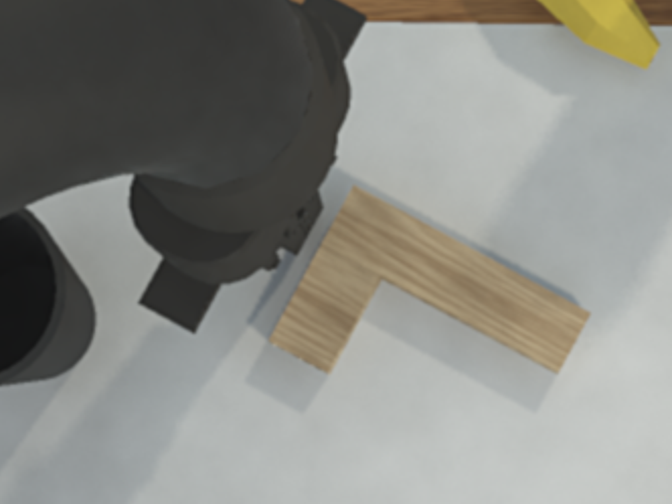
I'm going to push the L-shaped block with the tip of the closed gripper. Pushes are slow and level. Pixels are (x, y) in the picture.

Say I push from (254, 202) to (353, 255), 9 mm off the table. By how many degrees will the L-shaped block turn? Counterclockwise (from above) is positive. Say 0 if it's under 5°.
0

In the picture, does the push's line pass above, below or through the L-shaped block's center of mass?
Through it

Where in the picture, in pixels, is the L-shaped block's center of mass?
(418, 288)

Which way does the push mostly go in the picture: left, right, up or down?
right
